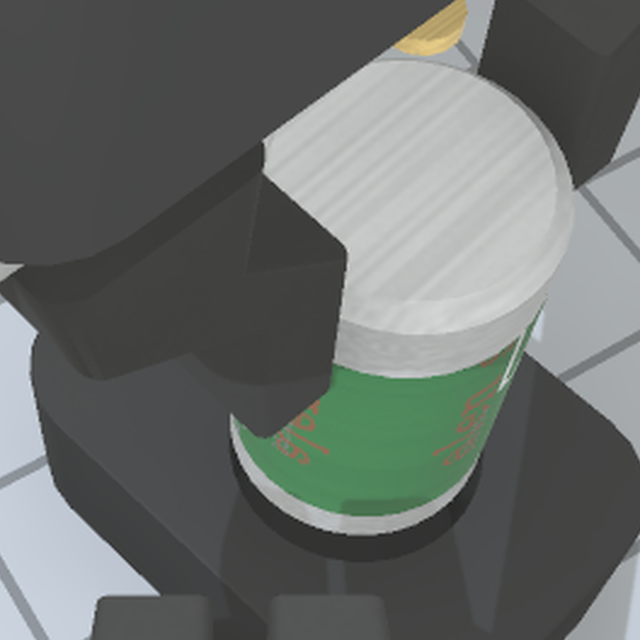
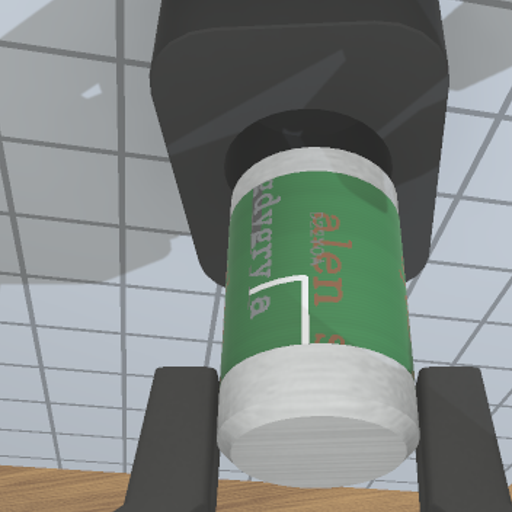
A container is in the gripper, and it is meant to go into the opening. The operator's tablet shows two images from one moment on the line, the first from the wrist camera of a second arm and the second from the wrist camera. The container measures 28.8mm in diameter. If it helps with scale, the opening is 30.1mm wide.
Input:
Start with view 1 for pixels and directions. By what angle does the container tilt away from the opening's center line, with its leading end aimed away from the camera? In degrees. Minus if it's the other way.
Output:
1
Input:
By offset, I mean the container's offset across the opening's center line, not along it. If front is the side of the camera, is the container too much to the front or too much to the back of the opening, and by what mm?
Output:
Too much to the front, 0.8 mm.
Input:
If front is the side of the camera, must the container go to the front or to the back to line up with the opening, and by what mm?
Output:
To the back, 0.8 mm.
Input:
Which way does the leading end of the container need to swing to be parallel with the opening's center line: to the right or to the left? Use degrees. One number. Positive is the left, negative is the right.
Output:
-1
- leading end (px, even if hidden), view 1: (354, 424)
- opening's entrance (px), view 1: (356, 444)
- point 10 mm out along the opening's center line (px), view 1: (365, 404)
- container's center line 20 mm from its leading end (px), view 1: (374, 338)
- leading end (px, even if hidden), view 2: (314, 198)
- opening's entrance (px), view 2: (308, 171)
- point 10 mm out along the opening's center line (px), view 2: (308, 215)
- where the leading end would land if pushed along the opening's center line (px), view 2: (314, 172)
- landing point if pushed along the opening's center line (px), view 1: (349, 448)
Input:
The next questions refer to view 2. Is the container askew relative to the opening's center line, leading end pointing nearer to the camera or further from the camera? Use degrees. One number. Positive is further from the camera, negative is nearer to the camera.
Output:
1
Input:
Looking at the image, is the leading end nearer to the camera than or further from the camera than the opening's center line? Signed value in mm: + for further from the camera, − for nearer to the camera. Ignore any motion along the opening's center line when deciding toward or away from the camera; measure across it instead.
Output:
0.1
